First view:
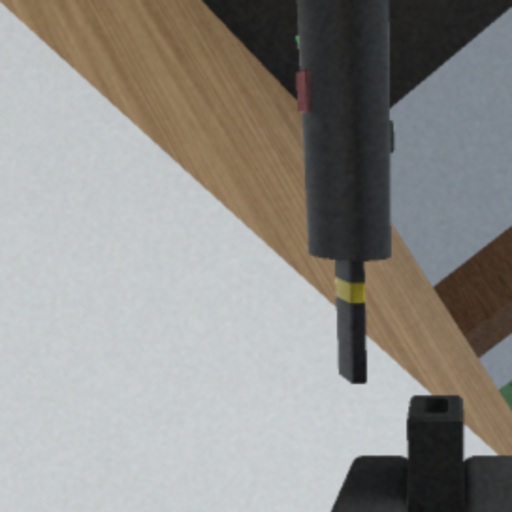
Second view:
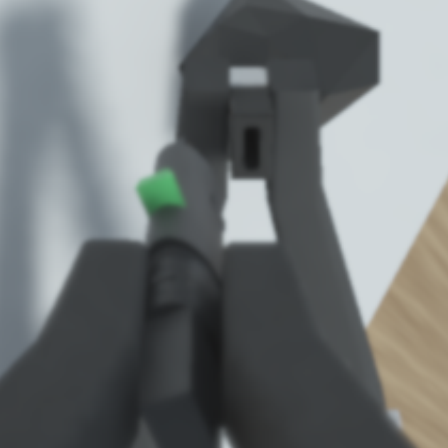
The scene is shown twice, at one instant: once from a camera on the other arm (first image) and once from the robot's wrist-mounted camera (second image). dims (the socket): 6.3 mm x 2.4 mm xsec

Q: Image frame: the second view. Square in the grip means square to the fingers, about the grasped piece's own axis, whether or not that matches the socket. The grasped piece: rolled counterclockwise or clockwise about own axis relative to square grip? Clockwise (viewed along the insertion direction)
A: counterclockwise
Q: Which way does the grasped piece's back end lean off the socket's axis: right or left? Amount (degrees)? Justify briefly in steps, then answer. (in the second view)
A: Leading end at [188, 155]
50 mm back along its center line: [183, 338]
If it were straight, that would be at [181, 338]
The difference has a component of 2.2 px right
At about 10.81 px/mm, that's 2.2 / 10.81 = 0.2 mm
Its back end leans asin(0.2 / 50) = 0° that way
Answer: 0 degrees
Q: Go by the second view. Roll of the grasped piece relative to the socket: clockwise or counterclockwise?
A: counterclockwise
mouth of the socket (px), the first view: [436, 405]
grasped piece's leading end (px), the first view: [352, 378]
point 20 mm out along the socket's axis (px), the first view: [434, 200]
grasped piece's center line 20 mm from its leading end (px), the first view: [346, 169]
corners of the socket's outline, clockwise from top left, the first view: [425, 398], [447, 398], [447, 413], [423, 413]
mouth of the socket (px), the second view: [251, 148]
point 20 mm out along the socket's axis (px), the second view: [257, 204]
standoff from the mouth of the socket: 2.8 mm
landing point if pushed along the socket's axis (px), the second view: [189, 148]
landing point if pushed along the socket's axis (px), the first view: [353, 405]
